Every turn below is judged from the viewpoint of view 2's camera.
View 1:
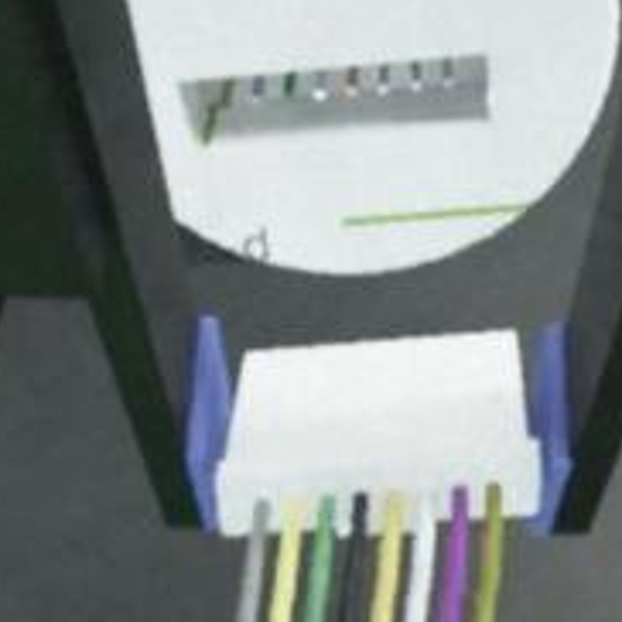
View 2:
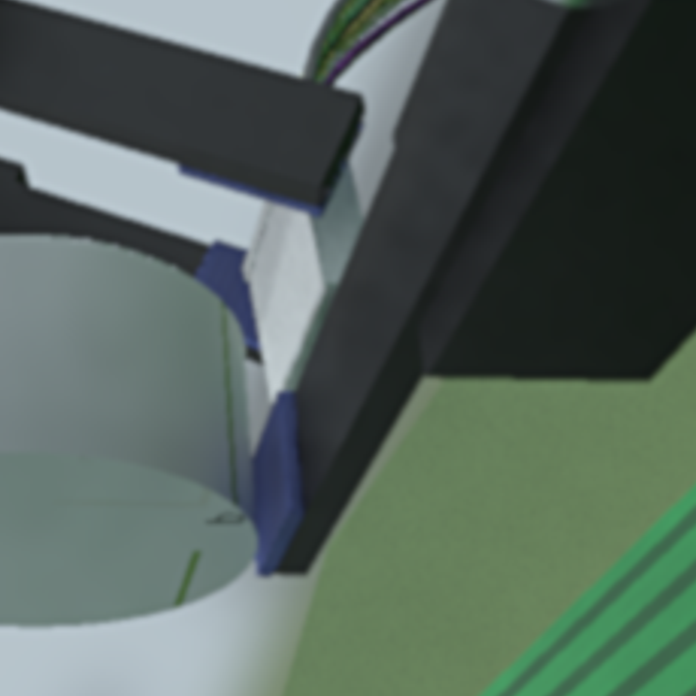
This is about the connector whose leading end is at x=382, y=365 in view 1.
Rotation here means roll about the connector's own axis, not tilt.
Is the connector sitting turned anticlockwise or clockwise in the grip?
Clockwise
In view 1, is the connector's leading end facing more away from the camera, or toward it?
Away
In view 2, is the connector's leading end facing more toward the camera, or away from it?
Toward
